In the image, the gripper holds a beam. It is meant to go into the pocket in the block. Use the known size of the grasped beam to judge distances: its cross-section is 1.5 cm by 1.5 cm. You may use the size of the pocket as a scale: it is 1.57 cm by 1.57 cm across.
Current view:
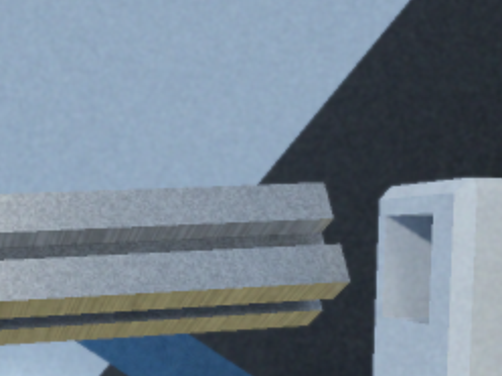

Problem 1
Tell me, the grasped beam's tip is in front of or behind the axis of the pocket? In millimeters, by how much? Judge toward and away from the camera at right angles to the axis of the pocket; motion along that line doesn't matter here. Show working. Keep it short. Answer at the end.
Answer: Tip at (315, 255), pocket at (406, 267)
Gap along the axis ≈ 15.9 mm
Pushed straight in, it lands at (423, 257)
Its miss has a component of 16.5 px toward the viewer
Scale that way ≈ 3.09 px/mm
Offset = 16.5 / 3.09 = 5.3 mm
Final answer: In front, 5.3 mm
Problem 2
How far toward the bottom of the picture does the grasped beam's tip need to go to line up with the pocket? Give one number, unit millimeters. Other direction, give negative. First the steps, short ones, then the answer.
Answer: Tip at (315, 255), pocket at (406, 267)
Gap along the axis ≈ 15.9 mm
Pushed straight in, it lands at (423, 257)
Its miss has a component of 9.9 px toward the top of the picture
Scale that way ≈ 6.89 px/mm
Offset = 9.9 / 6.89 = 1.4 mm
Final answer: 1.4
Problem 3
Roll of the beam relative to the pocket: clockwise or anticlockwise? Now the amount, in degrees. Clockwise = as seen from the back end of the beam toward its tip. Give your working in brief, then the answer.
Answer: Across its tip, its midline runs from (303, 208) to (327, 304)
Matched to the pocket, that would run from (314, 202) to (317, 308)
So it's rolled about 27° anticlockwise
Final answer: Anticlockwise, 27°
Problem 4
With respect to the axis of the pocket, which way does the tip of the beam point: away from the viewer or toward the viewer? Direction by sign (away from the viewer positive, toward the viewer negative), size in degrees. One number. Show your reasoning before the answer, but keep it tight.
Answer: If it were straight, the beam would be seen about 70° from end-on
It's seen about 65° from end-on
Its back end leans 70 - 65 = 5° toward the viewer, so its tip points away from the viewer
Final answer: 5
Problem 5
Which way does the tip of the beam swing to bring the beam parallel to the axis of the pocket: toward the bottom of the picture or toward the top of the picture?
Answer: Down
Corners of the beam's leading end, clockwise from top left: (324, 182), (350, 281), (307, 325), (285, 233)
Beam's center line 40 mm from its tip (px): (36, 269)
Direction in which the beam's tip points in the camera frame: [0.98, -0.06, 0.21]
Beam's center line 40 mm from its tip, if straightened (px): (32, 250)
